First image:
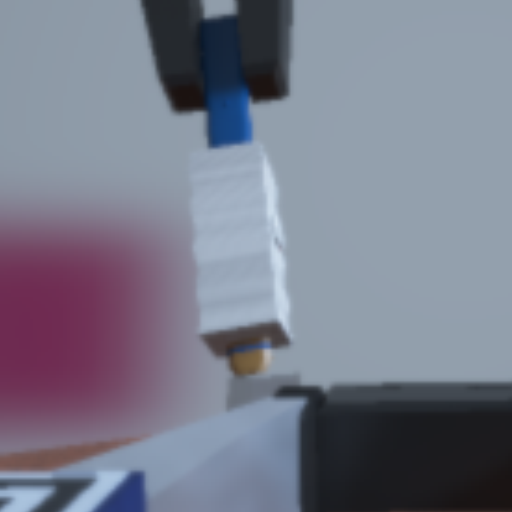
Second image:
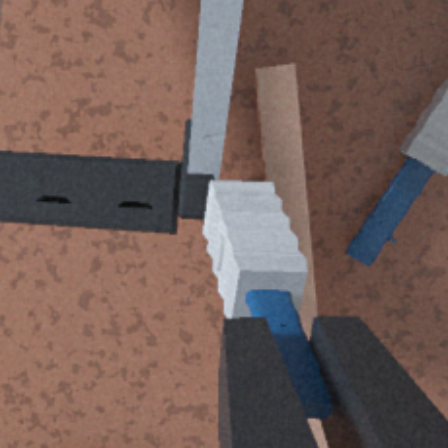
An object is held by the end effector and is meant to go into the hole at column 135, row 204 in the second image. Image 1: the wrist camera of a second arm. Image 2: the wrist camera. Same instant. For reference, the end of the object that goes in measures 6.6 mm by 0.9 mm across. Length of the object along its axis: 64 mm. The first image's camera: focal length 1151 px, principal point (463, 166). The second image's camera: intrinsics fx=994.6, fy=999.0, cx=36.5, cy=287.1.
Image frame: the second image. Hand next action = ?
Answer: Swing the object's rear end 7° left and 30° up in the image, pivoting on its leading end. Move the object 19 mm left and 2 mm down in the image. Then guide it straight in.
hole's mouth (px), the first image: (379, 388)
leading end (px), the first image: (250, 374)
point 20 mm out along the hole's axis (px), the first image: (377, 256)
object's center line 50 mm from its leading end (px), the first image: (225, 90)
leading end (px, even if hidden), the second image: (233, 195)
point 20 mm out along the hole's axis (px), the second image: (130, 200)
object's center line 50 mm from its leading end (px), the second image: (285, 348)
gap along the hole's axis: 3 mm
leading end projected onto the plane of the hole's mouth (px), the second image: (232, 195)
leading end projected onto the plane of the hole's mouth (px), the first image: (250, 395)

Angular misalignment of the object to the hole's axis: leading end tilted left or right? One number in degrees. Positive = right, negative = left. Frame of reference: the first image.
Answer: 5

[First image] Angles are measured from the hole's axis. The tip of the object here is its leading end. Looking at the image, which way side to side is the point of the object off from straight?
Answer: Right
